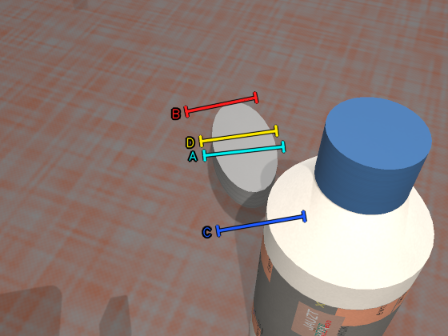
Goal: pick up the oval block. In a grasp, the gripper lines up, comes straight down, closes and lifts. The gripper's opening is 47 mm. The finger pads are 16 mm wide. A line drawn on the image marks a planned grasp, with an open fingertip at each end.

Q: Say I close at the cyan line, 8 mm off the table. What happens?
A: It's held firmly, and lifts cleanly.
